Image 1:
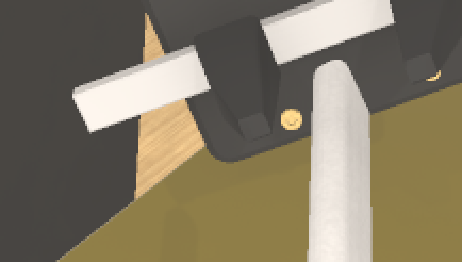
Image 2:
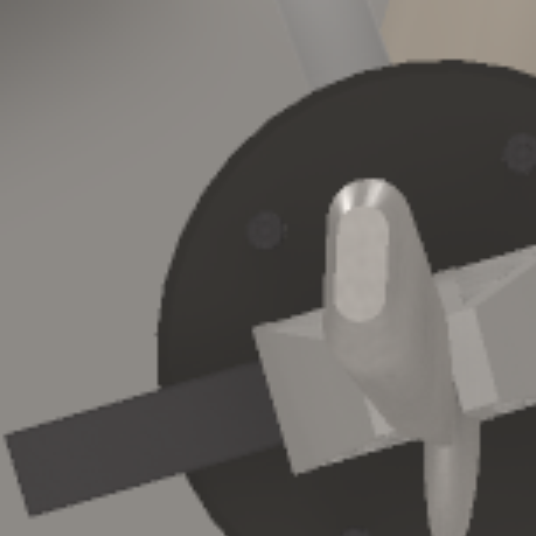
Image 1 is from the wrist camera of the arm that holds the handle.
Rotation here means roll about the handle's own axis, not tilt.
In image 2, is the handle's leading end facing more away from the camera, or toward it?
Toward
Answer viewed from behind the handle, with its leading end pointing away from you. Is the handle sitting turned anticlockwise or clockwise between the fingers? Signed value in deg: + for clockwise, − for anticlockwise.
-18.1
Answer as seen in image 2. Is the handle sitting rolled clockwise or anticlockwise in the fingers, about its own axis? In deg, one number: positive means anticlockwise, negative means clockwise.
-18.1
